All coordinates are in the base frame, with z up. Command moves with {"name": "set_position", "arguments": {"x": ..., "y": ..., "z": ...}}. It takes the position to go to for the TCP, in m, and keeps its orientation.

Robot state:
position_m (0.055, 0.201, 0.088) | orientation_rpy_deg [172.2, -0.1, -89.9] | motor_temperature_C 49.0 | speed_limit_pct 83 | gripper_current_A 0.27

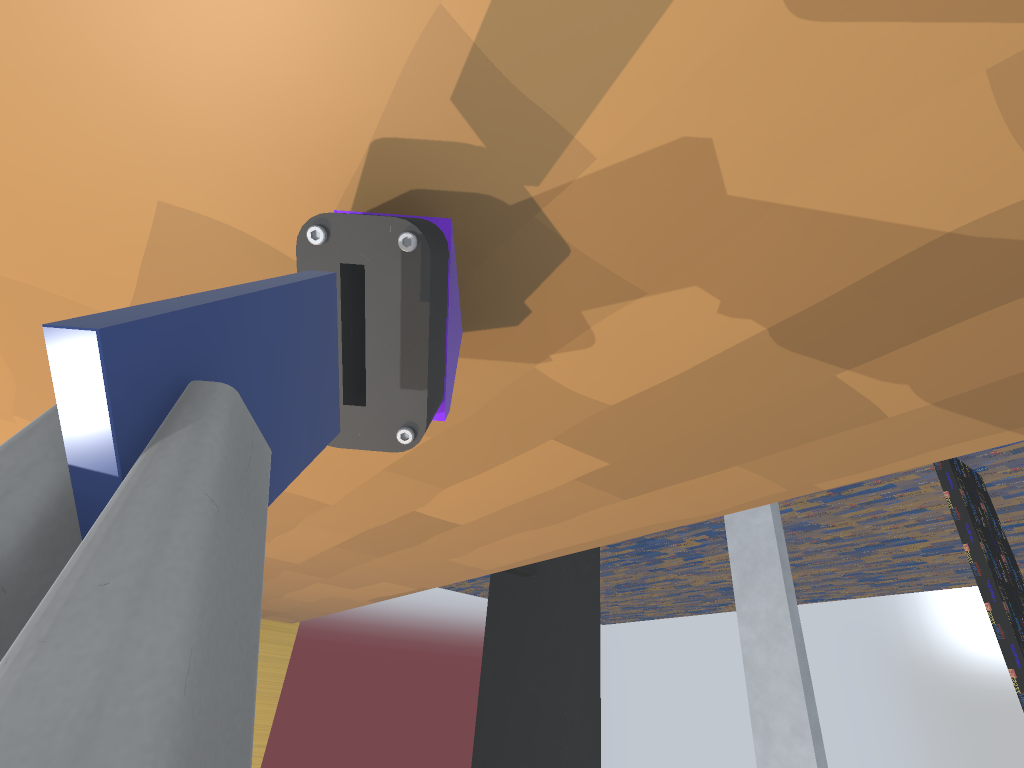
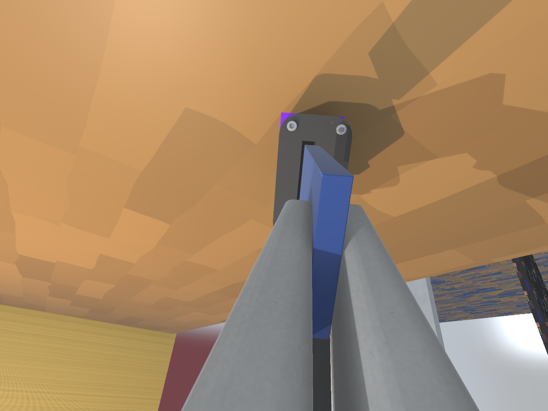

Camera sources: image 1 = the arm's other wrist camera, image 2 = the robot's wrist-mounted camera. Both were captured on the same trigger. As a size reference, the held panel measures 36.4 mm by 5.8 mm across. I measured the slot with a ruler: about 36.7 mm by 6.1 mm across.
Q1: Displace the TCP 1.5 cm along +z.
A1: {"name": "set_position", "arguments": {"x": 0.055, "y": 0.201, "z": 0.103}}
